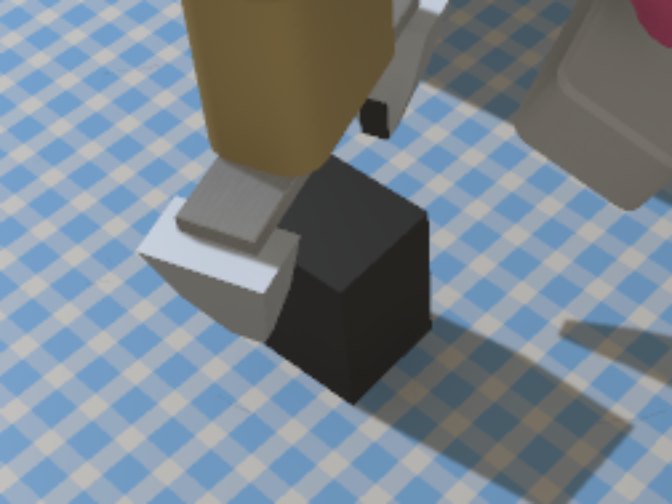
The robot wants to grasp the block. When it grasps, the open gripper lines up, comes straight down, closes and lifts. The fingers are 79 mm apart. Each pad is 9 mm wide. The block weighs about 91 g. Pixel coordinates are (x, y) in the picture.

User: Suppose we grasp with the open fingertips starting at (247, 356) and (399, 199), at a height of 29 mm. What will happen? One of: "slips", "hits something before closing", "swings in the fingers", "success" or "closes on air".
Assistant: success
